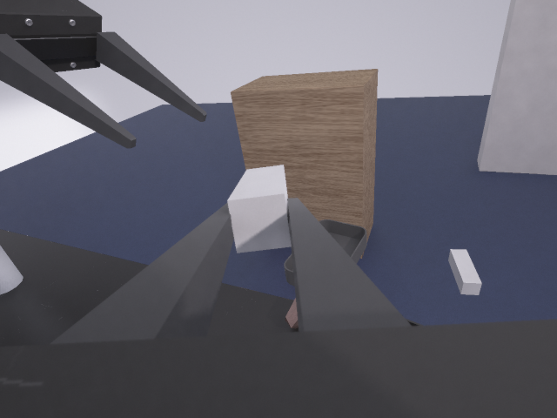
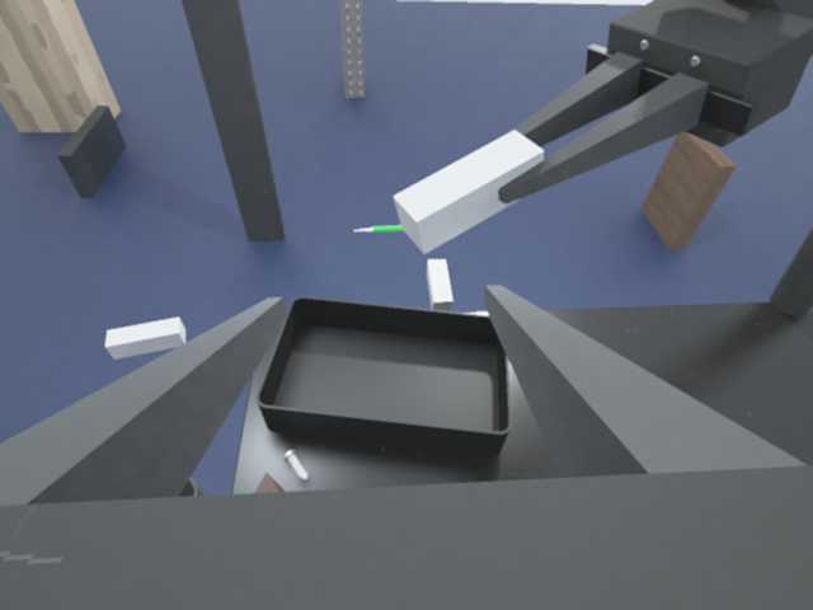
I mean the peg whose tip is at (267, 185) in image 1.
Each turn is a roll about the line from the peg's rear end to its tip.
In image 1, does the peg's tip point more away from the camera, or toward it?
away
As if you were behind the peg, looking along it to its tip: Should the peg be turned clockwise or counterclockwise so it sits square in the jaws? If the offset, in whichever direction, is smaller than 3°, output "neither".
clockwise
